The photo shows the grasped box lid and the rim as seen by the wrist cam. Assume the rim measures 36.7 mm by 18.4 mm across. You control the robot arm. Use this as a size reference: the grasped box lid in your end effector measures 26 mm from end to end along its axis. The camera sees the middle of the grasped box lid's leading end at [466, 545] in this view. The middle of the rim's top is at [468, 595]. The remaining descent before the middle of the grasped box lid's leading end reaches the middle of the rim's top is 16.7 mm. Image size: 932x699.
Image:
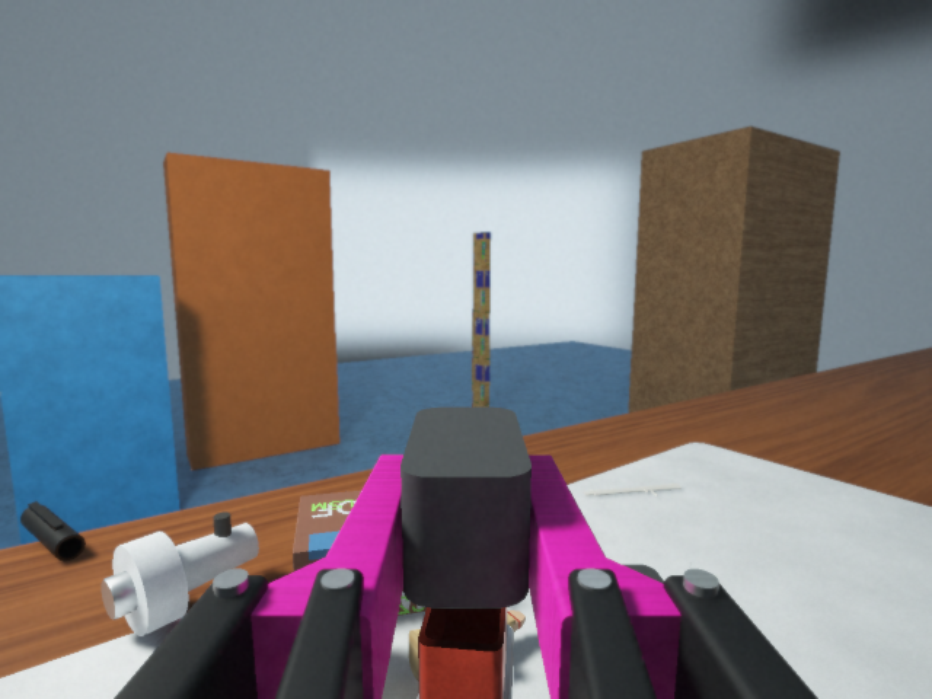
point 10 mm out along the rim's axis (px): [468, 557]
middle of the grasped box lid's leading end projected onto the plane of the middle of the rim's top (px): [465, 612]

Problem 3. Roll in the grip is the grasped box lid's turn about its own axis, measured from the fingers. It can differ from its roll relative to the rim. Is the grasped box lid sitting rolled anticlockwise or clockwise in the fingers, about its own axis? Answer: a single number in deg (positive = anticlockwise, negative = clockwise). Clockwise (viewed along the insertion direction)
0.0

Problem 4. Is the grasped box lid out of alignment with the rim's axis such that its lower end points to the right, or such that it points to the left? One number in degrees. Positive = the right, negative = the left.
0.2

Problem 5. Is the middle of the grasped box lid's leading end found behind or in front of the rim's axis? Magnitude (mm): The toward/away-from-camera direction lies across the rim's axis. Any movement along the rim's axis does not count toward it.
in front, 6 mm

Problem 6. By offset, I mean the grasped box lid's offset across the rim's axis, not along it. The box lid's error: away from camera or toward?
Toward the camera.
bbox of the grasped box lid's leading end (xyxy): [399, 501, 532, 608]

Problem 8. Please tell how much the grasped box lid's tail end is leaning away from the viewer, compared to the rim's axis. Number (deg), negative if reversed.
-1.7

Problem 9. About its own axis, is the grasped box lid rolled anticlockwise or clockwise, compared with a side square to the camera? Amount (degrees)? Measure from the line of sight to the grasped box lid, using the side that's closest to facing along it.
0.0°

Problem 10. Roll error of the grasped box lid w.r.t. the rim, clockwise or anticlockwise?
anticlockwise

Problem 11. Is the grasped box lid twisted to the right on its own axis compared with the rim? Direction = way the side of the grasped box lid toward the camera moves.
yes
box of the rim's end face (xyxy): [415, 552, 508, 652]
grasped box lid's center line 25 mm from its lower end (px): [466, 440]
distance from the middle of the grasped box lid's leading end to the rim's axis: 6 mm
